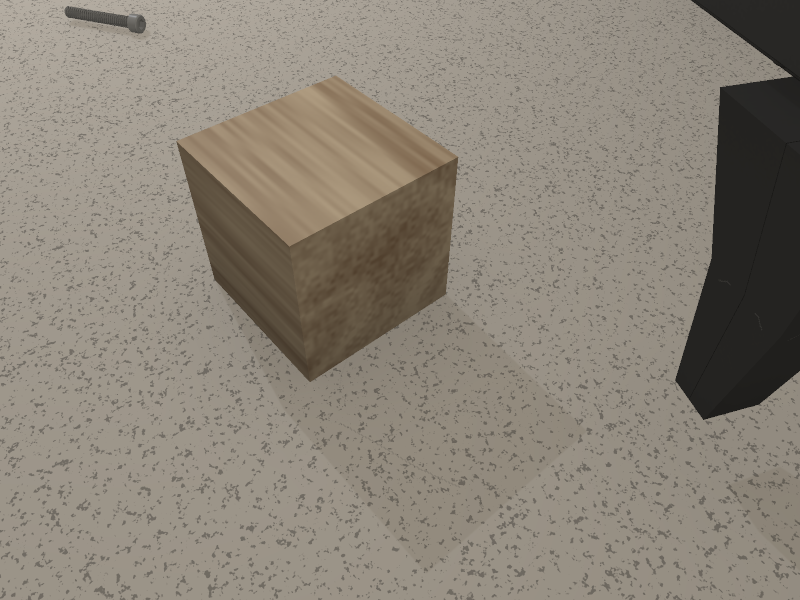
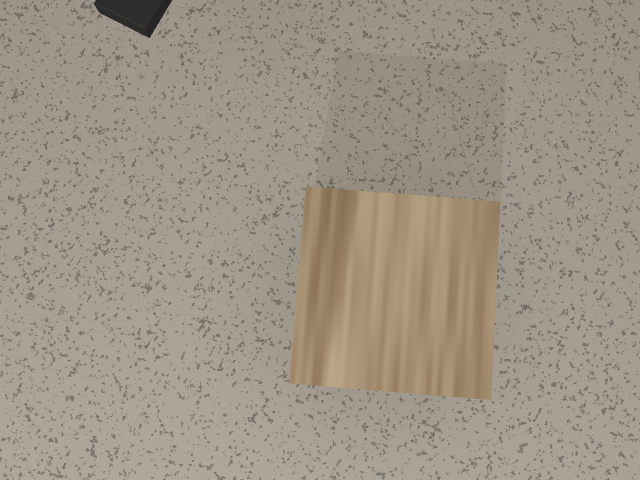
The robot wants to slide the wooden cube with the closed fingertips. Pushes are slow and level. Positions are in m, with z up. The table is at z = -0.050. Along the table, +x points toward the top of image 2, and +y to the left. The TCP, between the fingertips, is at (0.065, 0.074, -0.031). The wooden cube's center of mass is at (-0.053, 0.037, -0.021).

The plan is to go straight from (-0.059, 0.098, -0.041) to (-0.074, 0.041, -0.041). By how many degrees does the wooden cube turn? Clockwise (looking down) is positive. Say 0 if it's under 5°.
-38
